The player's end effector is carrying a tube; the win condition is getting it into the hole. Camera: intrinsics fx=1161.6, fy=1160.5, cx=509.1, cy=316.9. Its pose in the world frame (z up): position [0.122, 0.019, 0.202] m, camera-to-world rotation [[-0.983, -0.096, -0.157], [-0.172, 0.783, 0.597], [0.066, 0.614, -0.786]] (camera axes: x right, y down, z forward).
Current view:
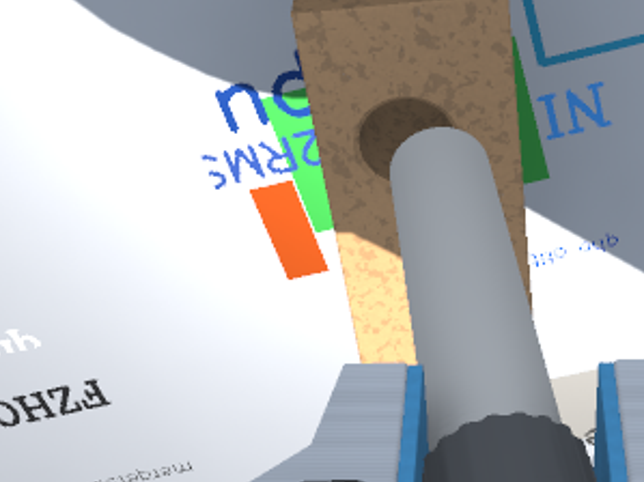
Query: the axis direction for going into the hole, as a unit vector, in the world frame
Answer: [0.00, 0.00, -1.00]
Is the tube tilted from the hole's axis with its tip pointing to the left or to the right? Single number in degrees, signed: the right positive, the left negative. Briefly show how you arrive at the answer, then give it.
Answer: Tip at (439, 168)
50 mm back along its center line: (485, 387)
If it were straight, that would be at (447, 390)
The difference has a component of 38.2 px to the right
At about 8.68 px/mm, that's 38.2 / 8.68 = 4.4 mm
Its rear end leans asin(4.4 / 50) = 5° that way, so its tip points to the left
=> -5
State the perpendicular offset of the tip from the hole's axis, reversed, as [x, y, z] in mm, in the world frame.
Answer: [4.3, 3.8, 0.0]
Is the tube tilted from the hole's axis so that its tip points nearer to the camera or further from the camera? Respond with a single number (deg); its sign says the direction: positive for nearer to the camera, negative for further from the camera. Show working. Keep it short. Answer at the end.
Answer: Tip at (439, 168)
50 mm back along its center line: (485, 387)
If it were straight, that would be at (447, 390)
The difference has a component of 1.8 px nearer to the camera
At about 6.51 px/mm, that's 1.8 / 6.51 = 0.3 mm
Its rear end leans asin(0.3 / 50) = 0° that way
=> 0
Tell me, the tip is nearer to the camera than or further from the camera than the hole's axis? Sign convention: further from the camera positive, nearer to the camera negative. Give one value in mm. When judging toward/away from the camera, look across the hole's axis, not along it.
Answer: -3.2
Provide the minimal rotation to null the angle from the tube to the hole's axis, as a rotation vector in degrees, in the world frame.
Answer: [-1, 5, 0]
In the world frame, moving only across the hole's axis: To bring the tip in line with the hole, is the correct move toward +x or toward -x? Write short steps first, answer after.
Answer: Move to the right ≈ -4.8 mm, along [-0.99, -0.14, 0.00]
Move further from the camera ≈ 3.2 mm, along [-0.14, 0.99, 0.00]
x: -4.8 × -0.99 + 3.2 × -0.14 = 4.3 mm
=> +x
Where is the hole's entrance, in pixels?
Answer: (407, 145)
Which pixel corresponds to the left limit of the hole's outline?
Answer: (358, 145)
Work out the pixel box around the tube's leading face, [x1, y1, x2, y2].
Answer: [394, 128, 483, 206]
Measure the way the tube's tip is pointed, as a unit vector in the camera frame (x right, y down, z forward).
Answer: [-0.15, -0.61, 0.78]
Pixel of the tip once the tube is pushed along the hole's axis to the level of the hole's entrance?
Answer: (437, 127)
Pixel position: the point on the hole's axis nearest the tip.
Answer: (407, 186)
